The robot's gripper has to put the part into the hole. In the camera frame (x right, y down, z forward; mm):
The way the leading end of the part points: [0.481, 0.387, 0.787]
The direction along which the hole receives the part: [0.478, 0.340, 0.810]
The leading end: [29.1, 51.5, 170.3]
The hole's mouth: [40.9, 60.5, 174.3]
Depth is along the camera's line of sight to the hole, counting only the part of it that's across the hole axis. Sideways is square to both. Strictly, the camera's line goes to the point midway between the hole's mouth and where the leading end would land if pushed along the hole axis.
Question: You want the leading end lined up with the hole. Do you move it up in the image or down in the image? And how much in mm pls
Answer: Down, 4.7 mm
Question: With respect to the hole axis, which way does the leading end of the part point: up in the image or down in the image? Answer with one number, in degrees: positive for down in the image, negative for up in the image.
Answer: 2.8
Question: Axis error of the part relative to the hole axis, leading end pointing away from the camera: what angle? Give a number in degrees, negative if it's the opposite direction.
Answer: -1.0
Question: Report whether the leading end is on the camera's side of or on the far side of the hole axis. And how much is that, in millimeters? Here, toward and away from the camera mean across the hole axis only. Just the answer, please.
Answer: Far side, 8.5 mm
